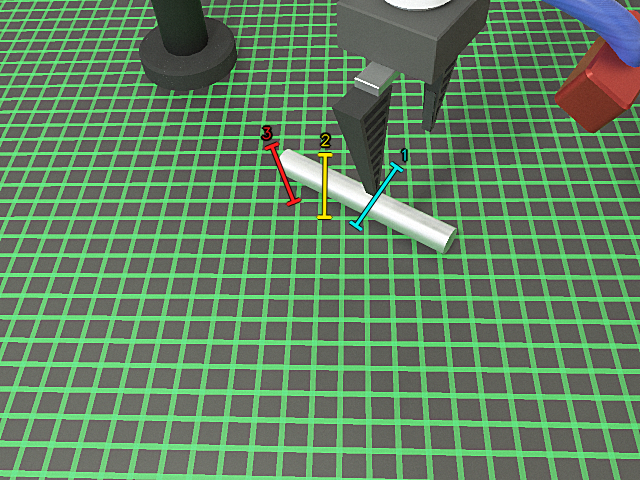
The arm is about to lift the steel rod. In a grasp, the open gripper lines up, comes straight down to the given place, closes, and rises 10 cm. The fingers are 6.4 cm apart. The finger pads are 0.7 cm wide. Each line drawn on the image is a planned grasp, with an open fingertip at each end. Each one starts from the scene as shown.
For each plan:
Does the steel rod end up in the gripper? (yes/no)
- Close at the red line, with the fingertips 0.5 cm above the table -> no
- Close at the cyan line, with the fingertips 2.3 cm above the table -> no
